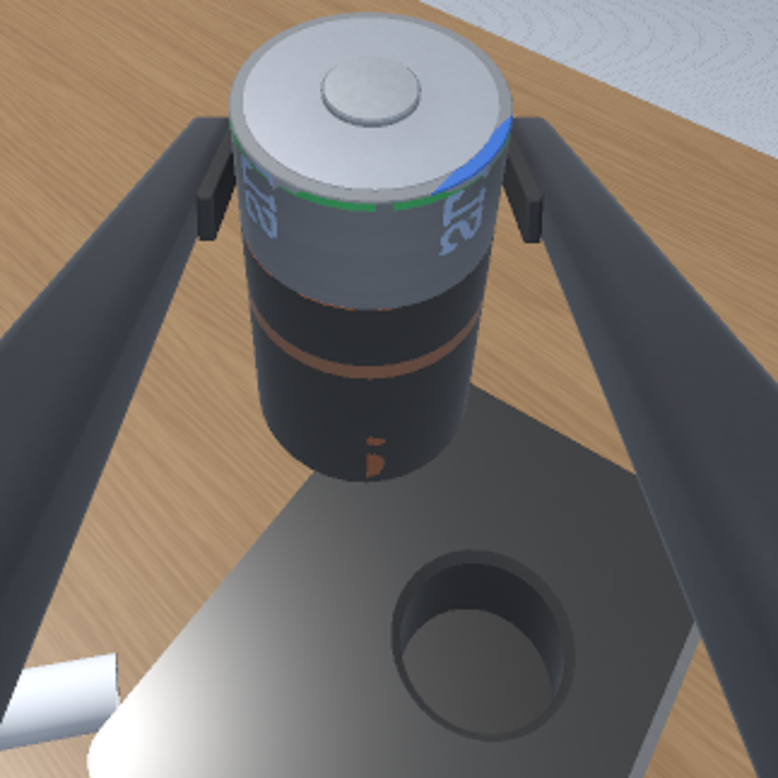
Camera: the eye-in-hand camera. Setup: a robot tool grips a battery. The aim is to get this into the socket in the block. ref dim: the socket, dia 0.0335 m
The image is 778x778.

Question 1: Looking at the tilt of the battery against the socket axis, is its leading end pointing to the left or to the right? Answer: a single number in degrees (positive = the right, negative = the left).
-1
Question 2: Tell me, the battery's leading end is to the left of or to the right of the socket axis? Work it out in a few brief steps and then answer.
Leading end at (363, 382), socket at (482, 638)
Gap along the axis ≈ 79.8 mm
Pushed straight in, it lands at (360, 626)
Its miss has a component of 122.3 px to the left
Scale that way ≈ 4.91 px/mm
Offset = 122.3 / 4.91 = 24.9 mm
Final answer: Left
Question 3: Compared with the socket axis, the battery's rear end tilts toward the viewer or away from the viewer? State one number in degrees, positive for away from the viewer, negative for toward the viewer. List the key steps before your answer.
If it were straight, the battery would be seen about 37° from end-on
It's seen about 32° from end-on
Its rear end leans 37 - 32 = 5° toward the viewer, so its leading end points away from the viewer
Final answer: -5
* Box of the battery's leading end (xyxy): [259, 297, 467, 483]
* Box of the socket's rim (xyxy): [400, 558, 565, 729]
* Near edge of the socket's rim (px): (479, 728)
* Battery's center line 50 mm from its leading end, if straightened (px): (365, 135)
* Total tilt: 6 deg
